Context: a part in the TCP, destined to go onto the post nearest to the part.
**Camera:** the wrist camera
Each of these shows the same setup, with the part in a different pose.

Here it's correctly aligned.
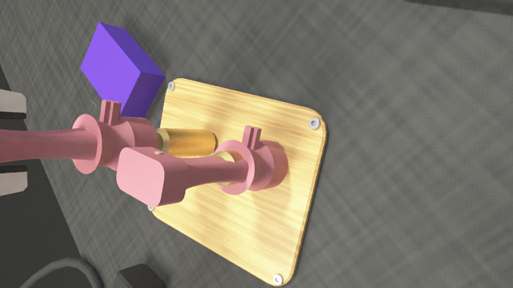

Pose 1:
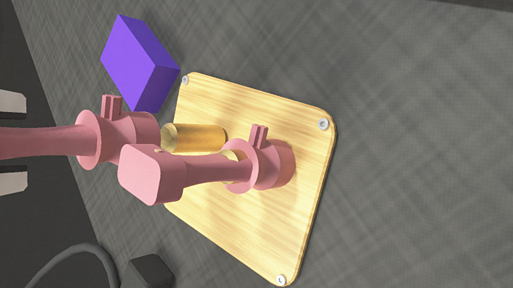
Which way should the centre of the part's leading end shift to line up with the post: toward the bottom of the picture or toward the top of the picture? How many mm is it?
0 mm
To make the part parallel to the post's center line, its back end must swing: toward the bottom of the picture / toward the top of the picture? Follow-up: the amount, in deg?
up, 2°
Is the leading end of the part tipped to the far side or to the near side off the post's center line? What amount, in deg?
near side, 1°
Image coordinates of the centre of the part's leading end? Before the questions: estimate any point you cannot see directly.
(146, 138)
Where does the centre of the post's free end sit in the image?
(164, 138)

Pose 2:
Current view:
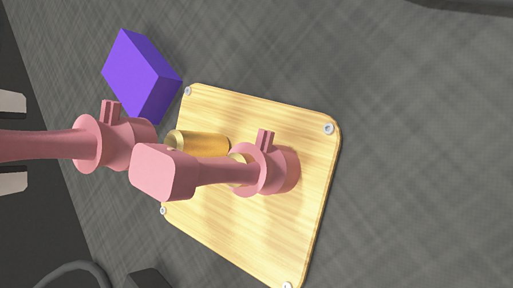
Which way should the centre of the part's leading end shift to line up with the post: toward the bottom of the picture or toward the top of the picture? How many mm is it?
0 mm
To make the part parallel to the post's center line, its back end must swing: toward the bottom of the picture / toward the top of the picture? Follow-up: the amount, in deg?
up, 3°
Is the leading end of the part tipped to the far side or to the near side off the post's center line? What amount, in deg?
far side, 3°
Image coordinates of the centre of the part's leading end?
(141, 143)
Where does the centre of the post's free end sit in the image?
(170, 144)

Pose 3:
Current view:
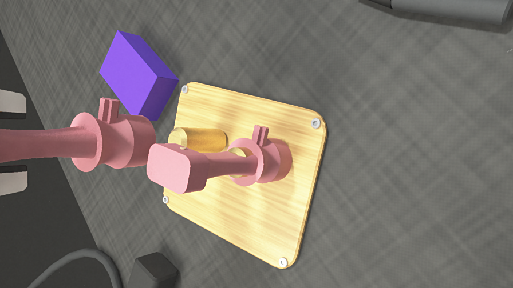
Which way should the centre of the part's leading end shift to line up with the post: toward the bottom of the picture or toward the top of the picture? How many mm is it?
0 mm
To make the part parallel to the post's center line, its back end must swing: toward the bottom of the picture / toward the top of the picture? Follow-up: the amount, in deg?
up, 1°
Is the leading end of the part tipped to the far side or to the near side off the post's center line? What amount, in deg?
far side, 2°
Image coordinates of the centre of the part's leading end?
(139, 140)
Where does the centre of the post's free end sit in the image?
(174, 140)
